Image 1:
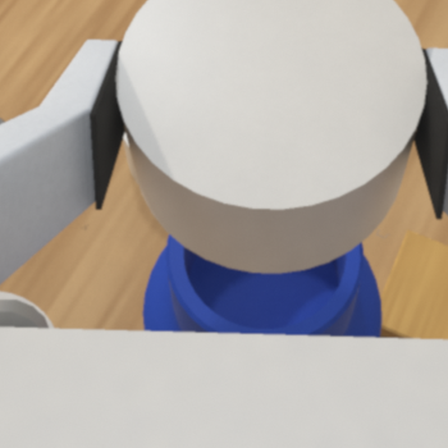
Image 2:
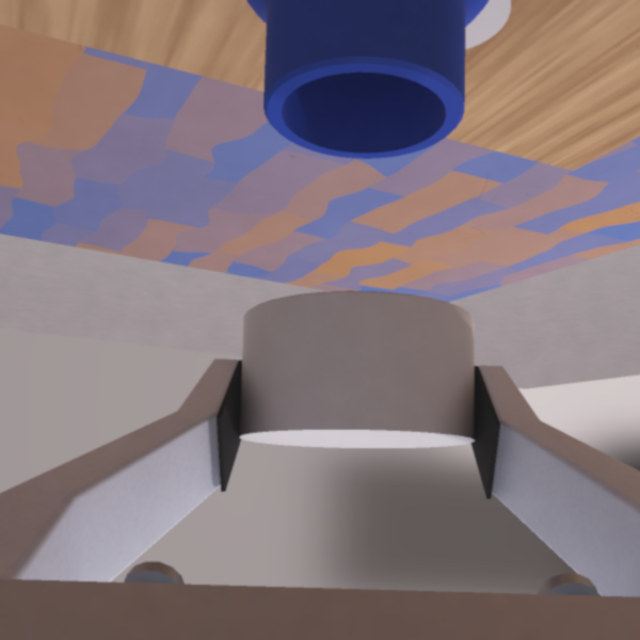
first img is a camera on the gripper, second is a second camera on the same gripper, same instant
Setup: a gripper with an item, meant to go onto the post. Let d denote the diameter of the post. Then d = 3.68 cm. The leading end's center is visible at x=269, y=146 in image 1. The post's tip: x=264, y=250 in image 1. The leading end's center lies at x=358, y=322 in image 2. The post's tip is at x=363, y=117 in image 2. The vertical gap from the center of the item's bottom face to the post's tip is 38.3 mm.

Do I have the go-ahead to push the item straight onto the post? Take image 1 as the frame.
Yes. It's lined up and straight, so slide it straight on.

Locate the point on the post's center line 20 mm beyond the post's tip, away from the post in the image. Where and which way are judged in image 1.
x=266, y=201

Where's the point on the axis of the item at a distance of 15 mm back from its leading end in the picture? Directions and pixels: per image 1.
x=270, y=93

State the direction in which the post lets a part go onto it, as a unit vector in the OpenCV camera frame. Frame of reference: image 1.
[0.00, 0.54, 0.84]

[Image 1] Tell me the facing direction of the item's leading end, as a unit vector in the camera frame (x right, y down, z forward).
[0.01, 0.52, 0.85]

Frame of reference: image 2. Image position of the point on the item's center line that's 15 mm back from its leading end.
x=357, y=405

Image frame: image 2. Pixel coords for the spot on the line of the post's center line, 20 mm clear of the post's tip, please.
x=360, y=222

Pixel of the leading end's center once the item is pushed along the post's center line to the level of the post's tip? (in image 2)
x=363, y=116

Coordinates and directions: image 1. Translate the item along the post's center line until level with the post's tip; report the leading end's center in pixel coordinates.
x=264, y=251
